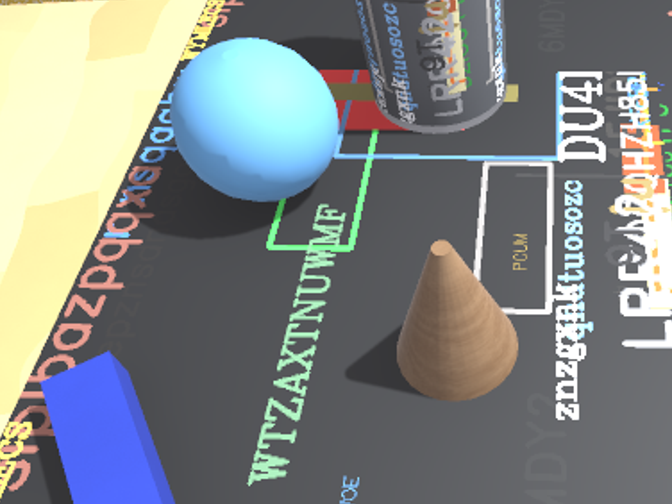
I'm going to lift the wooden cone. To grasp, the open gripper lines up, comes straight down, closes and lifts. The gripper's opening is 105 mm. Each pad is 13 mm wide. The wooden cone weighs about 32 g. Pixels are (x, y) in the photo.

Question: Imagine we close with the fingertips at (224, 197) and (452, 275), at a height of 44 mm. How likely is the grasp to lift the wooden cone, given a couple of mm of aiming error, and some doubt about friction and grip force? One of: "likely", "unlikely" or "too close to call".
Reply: unlikely
